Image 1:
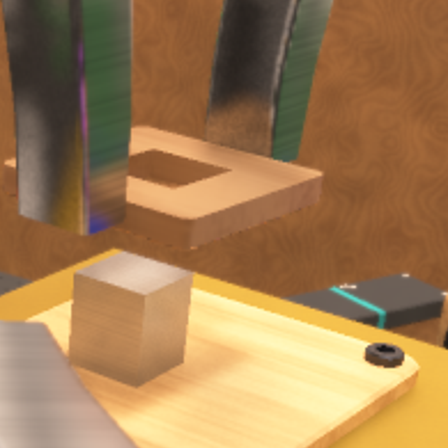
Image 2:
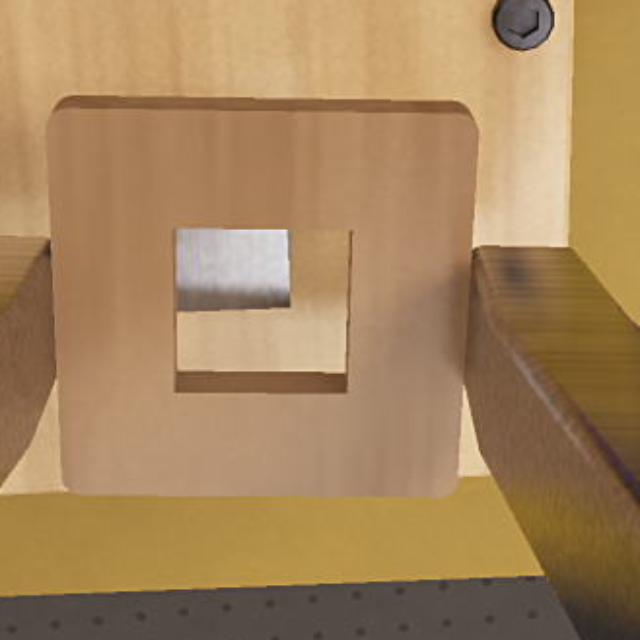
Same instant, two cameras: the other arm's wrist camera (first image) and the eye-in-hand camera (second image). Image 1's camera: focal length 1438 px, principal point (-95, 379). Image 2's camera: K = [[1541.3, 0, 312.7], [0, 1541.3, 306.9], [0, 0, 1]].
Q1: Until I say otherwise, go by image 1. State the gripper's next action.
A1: Turn the held collar 3 degrees counterclockwise, as seen from its tail end. Move the held collar 2.9 mm left and 3.5 mm towards the camera. Then slide it straight on.

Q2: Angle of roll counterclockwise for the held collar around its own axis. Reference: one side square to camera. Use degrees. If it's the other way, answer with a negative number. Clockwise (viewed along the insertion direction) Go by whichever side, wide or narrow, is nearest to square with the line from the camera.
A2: -35

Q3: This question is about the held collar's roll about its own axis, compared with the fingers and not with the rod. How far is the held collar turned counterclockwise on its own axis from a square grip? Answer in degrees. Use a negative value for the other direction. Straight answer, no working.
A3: 0
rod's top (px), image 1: (134, 272)
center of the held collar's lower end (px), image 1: (160, 197)
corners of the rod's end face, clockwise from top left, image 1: (74, 272), (123, 251), (193, 272), (145, 295)
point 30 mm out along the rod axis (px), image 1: (151, 87)
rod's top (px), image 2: (217, 246)
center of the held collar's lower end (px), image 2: (262, 293)
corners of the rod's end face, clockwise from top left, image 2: (142, 181), (284, 176), (290, 308), (153, 313)
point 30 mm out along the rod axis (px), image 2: (200, 372)
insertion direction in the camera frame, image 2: [-0.01, -0.37, 0.93]
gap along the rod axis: 11.7 mm
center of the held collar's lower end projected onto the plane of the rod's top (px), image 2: (264, 249)
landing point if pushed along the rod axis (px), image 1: (153, 266)
